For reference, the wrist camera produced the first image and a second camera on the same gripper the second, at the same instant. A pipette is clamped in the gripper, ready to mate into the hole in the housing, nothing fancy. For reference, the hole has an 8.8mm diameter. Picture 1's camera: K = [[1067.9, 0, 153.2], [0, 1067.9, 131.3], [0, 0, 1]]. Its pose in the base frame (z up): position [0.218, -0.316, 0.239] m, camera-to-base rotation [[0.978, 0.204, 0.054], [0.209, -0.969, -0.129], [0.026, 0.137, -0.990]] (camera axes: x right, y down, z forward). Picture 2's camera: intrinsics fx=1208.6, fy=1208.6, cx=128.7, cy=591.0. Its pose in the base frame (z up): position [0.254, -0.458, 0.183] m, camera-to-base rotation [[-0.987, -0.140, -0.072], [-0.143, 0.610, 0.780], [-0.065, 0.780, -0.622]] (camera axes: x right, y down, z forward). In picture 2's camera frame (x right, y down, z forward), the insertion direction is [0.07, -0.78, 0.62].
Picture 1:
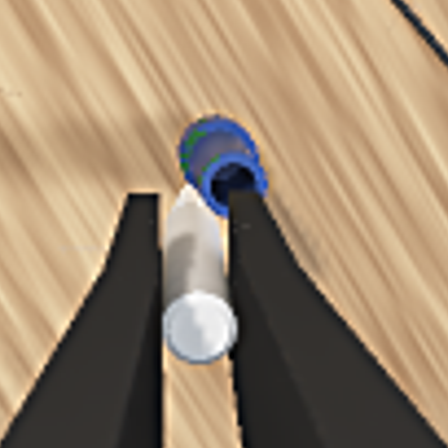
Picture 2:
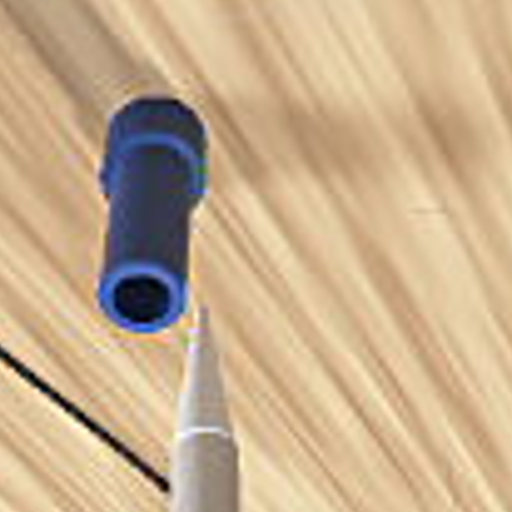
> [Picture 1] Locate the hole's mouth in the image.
[233, 185]

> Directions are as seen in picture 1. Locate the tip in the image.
[188, 189]

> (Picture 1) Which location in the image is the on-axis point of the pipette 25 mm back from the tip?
[190, 220]

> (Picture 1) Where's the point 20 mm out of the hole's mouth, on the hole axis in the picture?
[245, 207]

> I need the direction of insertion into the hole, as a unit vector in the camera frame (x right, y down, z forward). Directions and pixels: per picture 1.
[-0.03, -0.14, 0.99]

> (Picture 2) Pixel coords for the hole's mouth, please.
[141, 299]

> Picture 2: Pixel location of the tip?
[201, 308]

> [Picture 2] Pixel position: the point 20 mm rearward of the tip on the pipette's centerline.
[203, 402]

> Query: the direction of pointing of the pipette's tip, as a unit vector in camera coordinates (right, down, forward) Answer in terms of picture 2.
[0.03, -0.77, 0.64]

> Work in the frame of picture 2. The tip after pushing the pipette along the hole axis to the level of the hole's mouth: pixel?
[202, 298]

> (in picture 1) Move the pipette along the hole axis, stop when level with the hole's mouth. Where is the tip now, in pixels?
[187, 186]

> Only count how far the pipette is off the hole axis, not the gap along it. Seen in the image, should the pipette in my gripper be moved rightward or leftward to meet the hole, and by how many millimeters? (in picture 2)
Leftward, 8.7 mm

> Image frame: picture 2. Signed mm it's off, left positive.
-8.7 mm

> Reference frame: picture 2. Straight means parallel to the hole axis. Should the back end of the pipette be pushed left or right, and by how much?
Left, 2°
